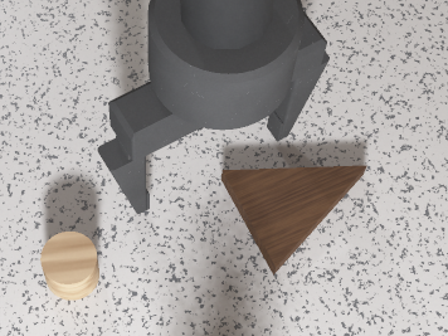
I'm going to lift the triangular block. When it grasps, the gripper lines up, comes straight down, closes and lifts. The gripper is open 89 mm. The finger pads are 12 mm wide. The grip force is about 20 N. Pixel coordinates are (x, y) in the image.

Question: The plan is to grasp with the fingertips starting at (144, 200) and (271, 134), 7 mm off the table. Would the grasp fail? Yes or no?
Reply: Yes
